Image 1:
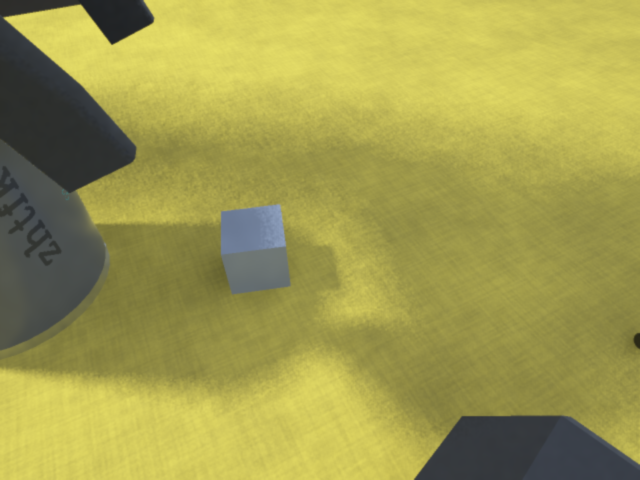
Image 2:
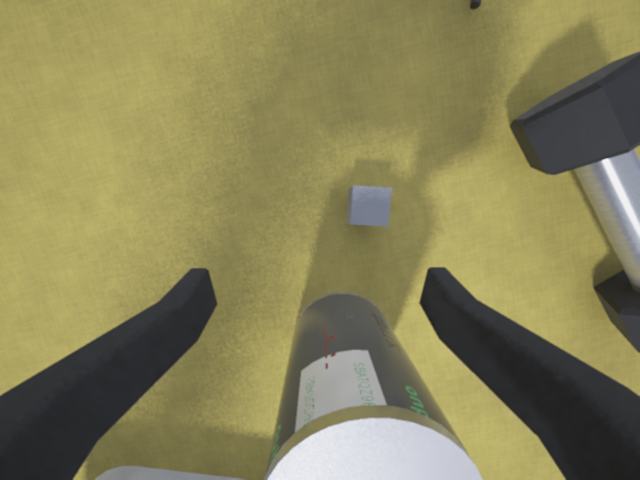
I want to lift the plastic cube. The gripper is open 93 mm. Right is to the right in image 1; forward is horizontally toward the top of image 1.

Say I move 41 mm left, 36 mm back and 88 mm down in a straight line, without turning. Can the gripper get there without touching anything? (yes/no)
no
